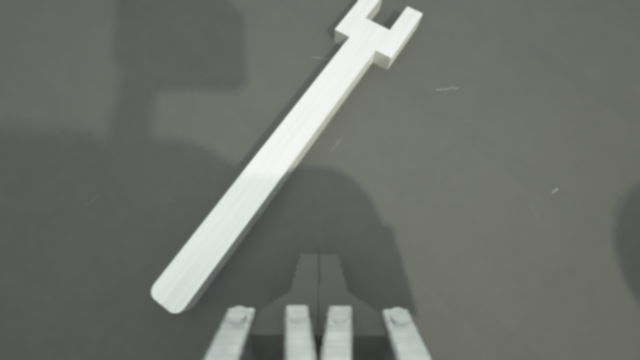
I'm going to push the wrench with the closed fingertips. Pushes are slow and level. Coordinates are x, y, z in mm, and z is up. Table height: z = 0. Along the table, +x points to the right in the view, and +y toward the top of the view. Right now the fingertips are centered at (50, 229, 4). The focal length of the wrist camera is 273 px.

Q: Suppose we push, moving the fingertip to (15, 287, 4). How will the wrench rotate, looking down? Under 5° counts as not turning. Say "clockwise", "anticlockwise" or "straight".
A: clockwise

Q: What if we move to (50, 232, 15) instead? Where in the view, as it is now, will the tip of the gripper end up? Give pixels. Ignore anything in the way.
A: (319, 256)
